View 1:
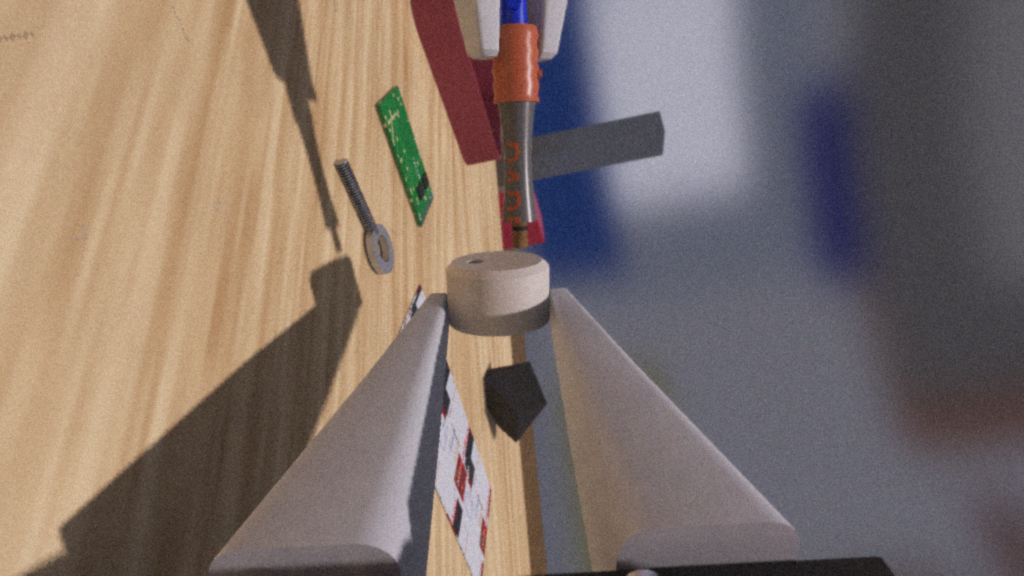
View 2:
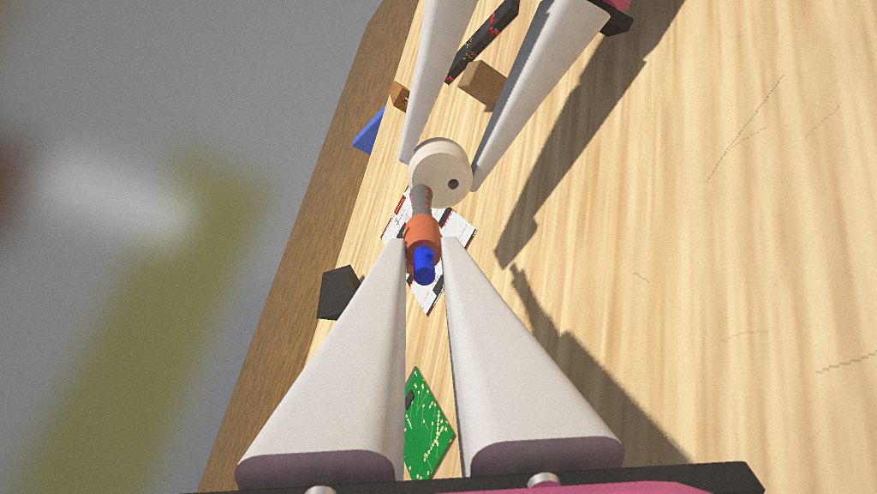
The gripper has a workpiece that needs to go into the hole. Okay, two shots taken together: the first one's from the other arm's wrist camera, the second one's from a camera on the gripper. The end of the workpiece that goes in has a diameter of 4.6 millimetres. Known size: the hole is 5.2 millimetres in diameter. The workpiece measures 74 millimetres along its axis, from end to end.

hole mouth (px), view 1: (475, 261)
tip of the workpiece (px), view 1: (520, 247)
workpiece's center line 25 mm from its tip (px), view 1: (518, 162)
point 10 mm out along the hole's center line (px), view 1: (473, 227)
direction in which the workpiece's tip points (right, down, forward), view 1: [0.03, 0.96, 0.27]
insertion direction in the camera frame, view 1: [0.03, 0.96, 0.27]
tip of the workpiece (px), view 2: (420, 188)
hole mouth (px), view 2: (453, 184)
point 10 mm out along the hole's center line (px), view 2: (455, 192)
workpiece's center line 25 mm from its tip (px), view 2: (421, 211)
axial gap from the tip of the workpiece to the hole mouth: 2 mm
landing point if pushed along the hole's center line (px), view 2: (420, 186)
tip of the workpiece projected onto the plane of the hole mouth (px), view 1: (520, 254)
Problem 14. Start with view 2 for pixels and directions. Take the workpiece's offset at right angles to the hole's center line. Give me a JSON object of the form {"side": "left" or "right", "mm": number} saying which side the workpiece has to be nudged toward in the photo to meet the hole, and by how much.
{"side": "right", "mm": 15}
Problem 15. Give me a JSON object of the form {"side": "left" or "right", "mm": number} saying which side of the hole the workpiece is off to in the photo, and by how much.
{"side": "left", "mm": 15}
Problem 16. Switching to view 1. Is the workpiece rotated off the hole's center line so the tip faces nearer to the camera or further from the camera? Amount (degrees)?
0°
